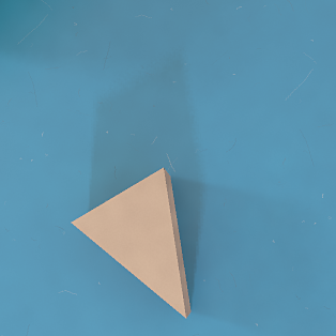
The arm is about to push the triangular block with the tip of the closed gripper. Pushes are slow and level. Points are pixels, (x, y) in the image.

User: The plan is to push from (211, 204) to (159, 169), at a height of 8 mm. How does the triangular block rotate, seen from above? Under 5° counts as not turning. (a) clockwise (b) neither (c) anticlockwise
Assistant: c
